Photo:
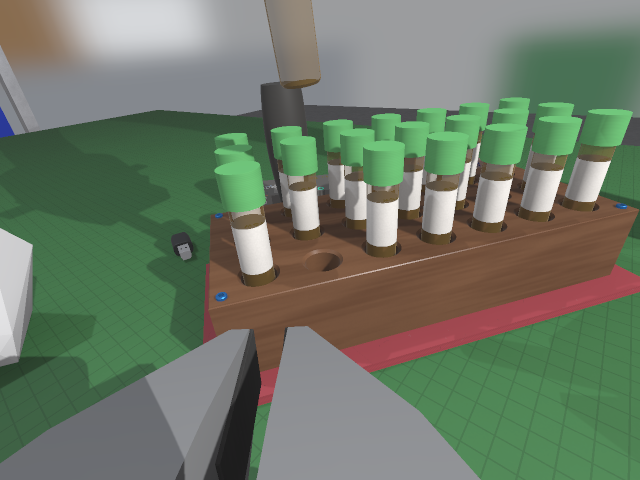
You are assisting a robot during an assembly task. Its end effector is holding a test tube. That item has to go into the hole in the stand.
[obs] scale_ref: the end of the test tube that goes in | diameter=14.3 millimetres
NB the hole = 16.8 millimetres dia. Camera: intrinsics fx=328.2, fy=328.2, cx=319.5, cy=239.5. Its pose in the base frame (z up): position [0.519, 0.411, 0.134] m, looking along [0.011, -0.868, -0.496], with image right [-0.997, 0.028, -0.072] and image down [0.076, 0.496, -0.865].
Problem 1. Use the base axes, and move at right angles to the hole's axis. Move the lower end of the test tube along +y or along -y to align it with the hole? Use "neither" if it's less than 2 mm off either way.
-y
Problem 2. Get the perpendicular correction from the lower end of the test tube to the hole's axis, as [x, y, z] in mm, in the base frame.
[-2.3, -4.3, 0.0]
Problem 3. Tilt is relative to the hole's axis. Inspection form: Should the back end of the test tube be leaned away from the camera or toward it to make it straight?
The back end should be leaned 7° away from the camera.
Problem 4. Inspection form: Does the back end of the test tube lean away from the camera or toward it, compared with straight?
The back end leans 7° toward the camera.
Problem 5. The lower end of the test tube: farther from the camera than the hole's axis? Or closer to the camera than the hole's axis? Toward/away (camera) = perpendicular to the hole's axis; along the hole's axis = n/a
Closer
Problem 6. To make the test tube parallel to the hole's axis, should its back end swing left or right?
Right
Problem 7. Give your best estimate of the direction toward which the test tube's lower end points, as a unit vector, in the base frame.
[-0.07, -0.13, -0.99]
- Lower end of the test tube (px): (301,83)
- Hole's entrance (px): (322,259)
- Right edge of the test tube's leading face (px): (319,80)
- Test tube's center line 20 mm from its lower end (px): (290,14)
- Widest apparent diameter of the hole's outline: 35 px
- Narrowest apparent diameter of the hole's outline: 19 px
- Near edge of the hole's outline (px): (323,269)
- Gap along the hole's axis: 0.0762 m
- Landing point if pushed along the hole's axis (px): (317,265)
